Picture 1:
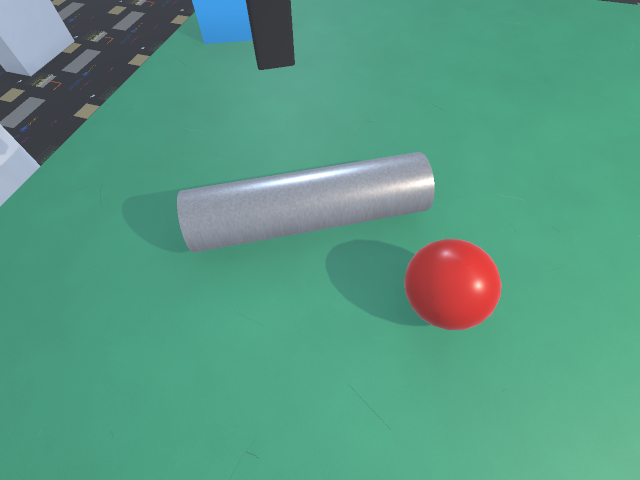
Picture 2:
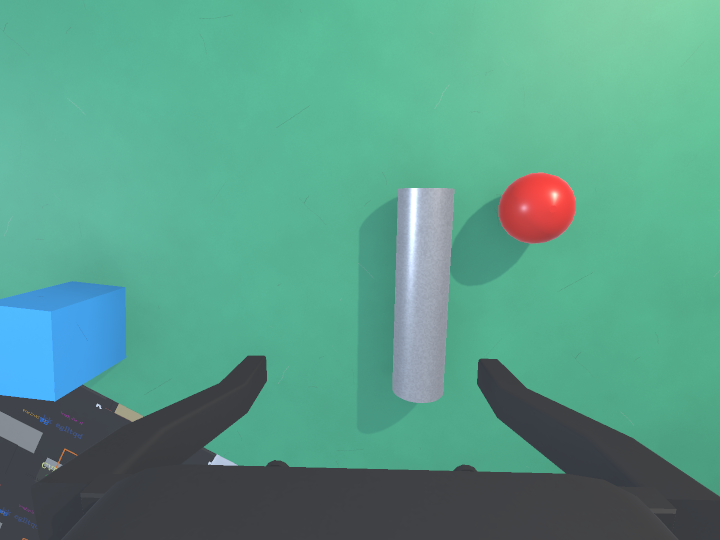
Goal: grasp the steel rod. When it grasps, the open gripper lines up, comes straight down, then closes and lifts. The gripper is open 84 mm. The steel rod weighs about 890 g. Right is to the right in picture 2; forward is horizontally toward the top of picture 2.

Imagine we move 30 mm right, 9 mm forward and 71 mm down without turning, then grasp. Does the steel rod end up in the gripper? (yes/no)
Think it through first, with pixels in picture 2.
Open fingertips: [351, 302] and [496, 303]
Their height above the table: 35 mm
Way in: clear.
Between the pads: nothing. They close 2 mm short of it.
Answer: no
